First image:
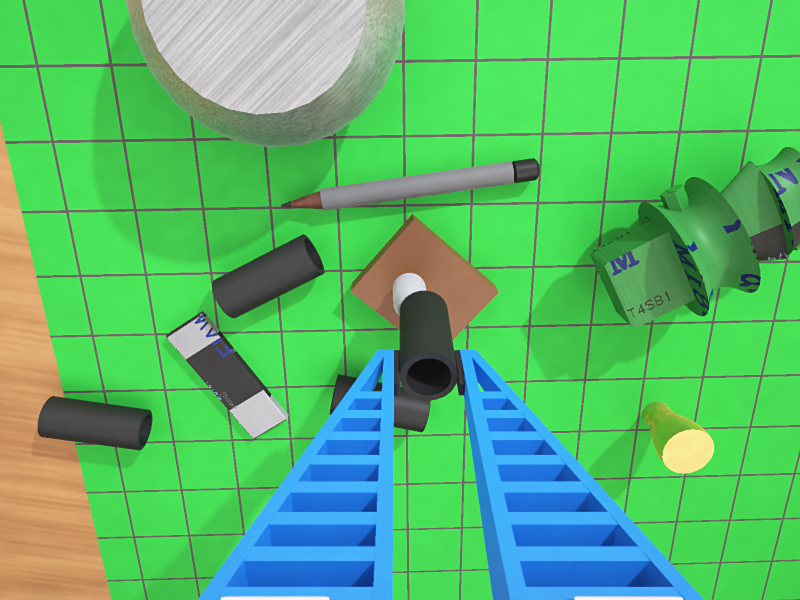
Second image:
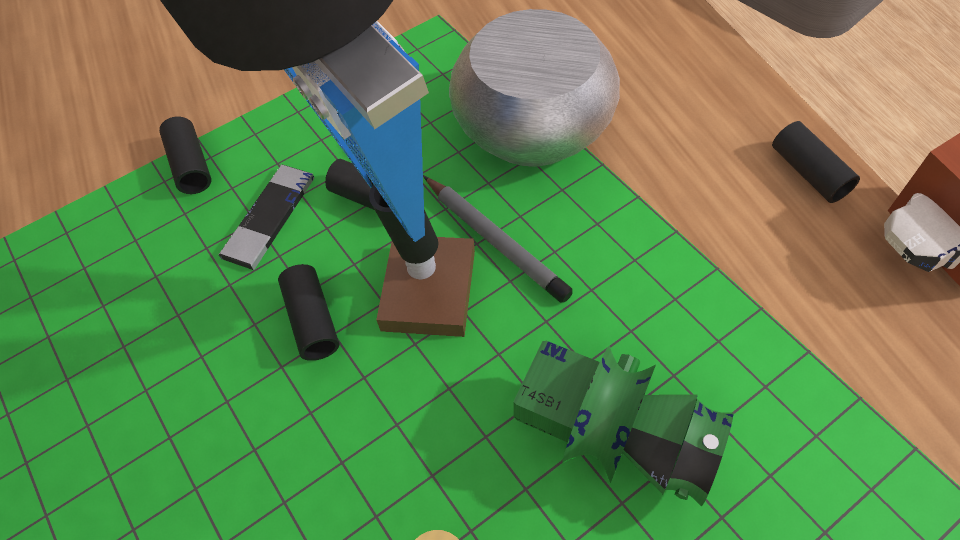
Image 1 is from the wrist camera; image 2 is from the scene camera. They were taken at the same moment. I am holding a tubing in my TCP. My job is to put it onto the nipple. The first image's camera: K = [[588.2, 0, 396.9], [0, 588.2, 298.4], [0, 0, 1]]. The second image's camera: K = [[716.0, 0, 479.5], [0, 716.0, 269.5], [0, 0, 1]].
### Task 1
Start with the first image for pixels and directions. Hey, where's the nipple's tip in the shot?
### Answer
(411, 308)
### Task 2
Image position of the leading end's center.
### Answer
(423, 311)
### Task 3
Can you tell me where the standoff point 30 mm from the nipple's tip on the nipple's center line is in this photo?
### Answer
(416, 345)
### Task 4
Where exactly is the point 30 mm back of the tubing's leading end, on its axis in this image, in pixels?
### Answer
(427, 362)
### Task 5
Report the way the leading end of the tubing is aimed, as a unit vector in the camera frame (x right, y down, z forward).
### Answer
[0.00, -0.47, 0.88]
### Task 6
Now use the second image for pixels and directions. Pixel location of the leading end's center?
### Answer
(418, 246)
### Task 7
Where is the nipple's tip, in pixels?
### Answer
(415, 240)
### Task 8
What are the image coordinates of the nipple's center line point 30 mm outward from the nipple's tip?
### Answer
(404, 192)
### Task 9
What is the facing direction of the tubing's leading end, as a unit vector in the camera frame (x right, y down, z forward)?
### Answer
[0.18, 0.47, 0.87]
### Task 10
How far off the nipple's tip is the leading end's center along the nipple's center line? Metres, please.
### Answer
0.0012 m
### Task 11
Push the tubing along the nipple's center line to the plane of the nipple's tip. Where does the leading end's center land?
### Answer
(418, 247)
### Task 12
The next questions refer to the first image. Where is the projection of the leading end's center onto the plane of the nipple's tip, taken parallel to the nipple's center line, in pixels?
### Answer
(423, 310)
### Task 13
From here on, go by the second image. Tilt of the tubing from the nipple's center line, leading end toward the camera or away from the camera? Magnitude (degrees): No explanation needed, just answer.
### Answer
away, 1.8°
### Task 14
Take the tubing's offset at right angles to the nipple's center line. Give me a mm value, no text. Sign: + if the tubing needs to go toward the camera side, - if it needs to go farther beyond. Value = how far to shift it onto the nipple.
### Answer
-3.8
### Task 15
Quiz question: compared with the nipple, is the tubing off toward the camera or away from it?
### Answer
Toward it
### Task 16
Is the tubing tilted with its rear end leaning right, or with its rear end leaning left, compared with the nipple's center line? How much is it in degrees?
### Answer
left, 8.0°
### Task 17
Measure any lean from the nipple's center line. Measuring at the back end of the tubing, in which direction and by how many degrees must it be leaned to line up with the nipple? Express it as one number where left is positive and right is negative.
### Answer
-8.0°
